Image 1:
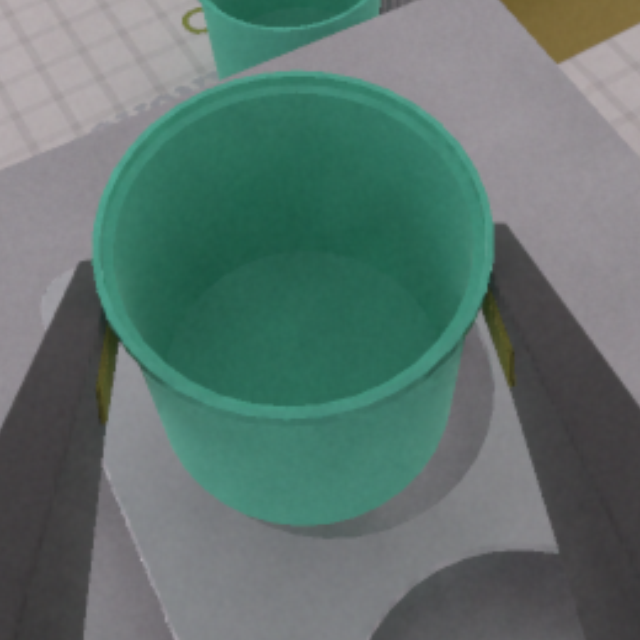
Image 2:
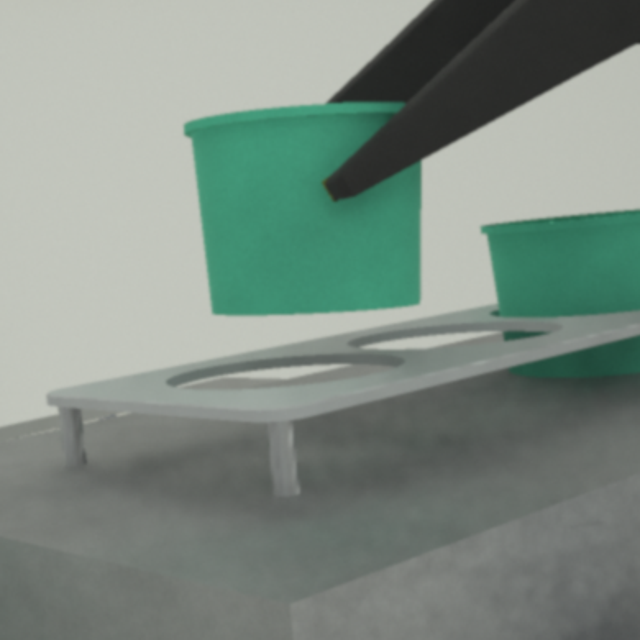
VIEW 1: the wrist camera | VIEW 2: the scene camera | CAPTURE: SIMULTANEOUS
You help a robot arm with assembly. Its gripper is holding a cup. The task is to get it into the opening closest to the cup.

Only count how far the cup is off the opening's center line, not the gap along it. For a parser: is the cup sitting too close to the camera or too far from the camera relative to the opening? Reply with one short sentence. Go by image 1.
It is too close to the camera.
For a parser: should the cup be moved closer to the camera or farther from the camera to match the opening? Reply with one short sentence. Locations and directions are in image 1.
It should be moved farther from the camera.
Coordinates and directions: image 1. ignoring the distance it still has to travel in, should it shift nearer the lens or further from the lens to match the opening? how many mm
further from the lens, 6.8 mm
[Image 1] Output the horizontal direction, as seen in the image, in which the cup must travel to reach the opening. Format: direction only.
right
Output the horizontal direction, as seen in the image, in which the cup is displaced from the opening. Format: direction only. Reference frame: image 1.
left
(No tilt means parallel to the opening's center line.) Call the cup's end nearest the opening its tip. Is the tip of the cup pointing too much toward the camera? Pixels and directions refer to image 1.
No
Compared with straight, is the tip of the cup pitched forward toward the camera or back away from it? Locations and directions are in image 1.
The tip is pitched back away from the camera.
